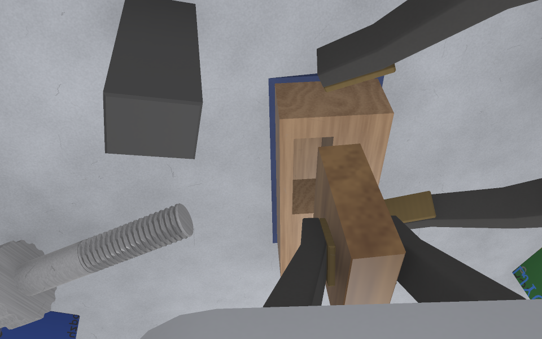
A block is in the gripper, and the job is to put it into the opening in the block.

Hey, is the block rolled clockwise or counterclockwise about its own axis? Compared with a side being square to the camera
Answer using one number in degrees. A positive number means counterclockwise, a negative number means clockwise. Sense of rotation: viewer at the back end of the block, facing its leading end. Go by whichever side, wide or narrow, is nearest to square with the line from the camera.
-16

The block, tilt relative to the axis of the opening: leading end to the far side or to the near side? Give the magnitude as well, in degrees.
0°

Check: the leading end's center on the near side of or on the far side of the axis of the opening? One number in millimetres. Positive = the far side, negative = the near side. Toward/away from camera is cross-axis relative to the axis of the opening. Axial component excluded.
-7.2

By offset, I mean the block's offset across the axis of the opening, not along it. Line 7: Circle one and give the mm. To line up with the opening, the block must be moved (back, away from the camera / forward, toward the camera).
Back, away from the camera, 7.2 mm

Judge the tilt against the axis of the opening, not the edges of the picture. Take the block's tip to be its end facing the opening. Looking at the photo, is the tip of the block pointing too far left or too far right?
It's pointing too far left.

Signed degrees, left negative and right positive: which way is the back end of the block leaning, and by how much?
+3°

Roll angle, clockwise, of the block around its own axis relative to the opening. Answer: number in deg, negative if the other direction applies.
0
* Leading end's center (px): (334, 189)
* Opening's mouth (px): (311, 178)
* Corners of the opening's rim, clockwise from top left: (293, 138), (333, 136), (325, 212), (292, 214)
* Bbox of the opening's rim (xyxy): [292, 136, 333, 214]
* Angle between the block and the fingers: 26°
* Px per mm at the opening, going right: 2.5
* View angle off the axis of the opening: 45°
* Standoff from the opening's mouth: 14.9 mm
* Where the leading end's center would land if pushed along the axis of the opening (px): (327, 162)
